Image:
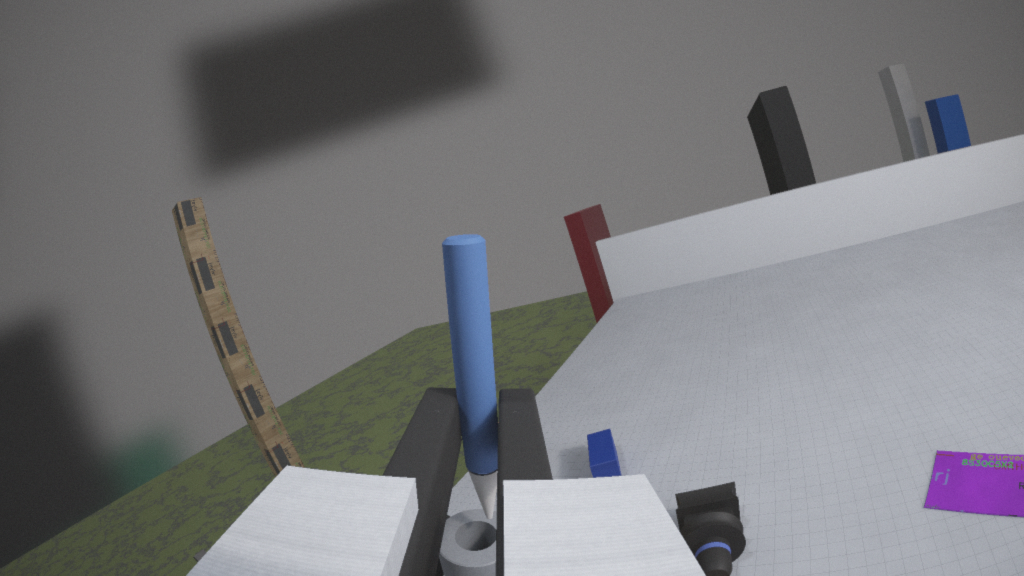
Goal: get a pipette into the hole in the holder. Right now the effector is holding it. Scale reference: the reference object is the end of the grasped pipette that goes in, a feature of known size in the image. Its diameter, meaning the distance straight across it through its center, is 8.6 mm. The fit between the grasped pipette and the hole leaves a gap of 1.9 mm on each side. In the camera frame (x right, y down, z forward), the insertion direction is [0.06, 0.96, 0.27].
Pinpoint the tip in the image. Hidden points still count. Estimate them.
(489, 517)

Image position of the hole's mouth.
(475, 535)

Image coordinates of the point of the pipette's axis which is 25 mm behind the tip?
(481, 447)

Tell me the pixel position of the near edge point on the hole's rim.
(478, 550)

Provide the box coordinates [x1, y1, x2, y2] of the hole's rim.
[454, 520, 497, 550]

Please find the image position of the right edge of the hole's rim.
(497, 532)

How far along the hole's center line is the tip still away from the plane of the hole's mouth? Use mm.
7.3 mm

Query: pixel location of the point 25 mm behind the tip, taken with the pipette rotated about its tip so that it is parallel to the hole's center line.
(480, 448)

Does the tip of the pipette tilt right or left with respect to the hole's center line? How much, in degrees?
1° left

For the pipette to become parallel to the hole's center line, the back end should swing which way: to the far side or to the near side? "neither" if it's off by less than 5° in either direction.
neither

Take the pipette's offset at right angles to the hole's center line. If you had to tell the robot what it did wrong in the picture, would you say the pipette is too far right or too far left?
I'd say it's too far right.

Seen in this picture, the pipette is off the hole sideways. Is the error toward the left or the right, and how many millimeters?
Toward the right, 4.6 mm
